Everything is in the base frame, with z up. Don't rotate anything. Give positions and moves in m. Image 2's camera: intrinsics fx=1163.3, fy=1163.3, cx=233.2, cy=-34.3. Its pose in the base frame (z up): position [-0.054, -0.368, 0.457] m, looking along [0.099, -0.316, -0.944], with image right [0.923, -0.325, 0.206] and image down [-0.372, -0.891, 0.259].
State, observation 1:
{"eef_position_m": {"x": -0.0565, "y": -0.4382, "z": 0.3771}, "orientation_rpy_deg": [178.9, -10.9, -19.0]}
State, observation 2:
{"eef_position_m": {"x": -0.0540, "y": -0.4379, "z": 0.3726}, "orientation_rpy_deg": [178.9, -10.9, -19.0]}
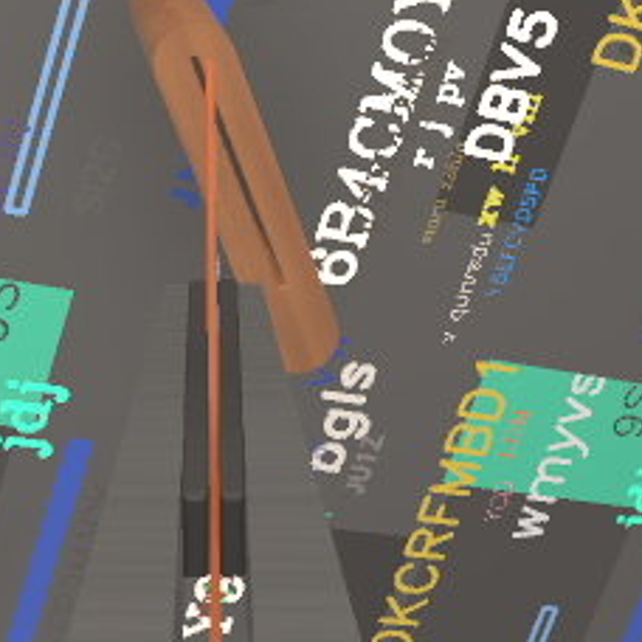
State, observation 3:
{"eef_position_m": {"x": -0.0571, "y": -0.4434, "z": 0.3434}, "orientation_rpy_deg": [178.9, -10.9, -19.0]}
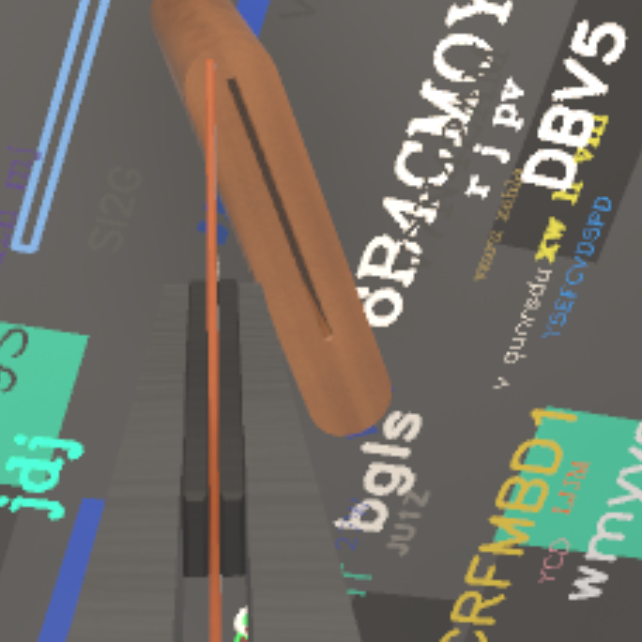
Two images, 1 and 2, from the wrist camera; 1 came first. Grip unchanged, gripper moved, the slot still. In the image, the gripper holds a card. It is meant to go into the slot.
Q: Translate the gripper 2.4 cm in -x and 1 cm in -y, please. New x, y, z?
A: {"x": -0.0811, "y": -0.4534, "z": 0.3434}

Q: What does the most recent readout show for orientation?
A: [178.9, -10.9, -19.0]

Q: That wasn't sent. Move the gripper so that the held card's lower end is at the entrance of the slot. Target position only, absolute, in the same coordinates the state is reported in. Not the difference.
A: {"x": -0.0416, "y": -0.4424, "z": 0.3311}
